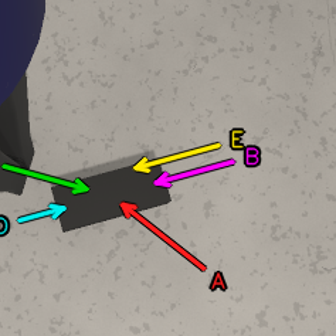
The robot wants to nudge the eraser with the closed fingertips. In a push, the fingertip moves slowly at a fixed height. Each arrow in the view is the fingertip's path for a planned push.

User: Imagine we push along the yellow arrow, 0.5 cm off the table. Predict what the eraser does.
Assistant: It slides, and turns counterclockwise by about 15° (seen from above).
